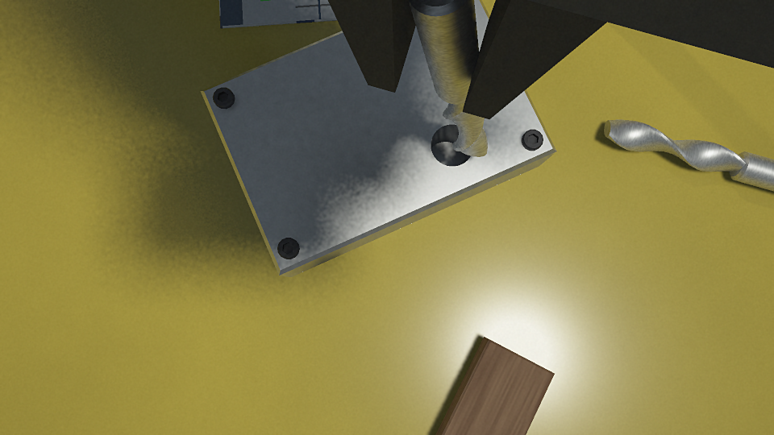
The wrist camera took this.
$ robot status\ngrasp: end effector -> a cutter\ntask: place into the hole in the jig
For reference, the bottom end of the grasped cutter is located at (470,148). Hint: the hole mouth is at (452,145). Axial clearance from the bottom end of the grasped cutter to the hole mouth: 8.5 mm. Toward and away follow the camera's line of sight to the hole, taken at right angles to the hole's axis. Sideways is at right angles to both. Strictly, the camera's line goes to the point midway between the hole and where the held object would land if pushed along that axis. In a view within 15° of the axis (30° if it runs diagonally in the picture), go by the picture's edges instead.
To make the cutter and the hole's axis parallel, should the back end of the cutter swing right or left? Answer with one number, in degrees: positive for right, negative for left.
+11.7

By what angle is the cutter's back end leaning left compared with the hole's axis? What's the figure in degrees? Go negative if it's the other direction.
+11.7

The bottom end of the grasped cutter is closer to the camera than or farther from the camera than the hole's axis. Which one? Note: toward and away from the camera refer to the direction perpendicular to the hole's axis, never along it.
Closer

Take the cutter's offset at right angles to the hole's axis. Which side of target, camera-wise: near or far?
Near.
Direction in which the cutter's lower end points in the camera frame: [0.19, 0.18, 0.97]
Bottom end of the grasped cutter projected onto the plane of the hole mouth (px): (466,155)
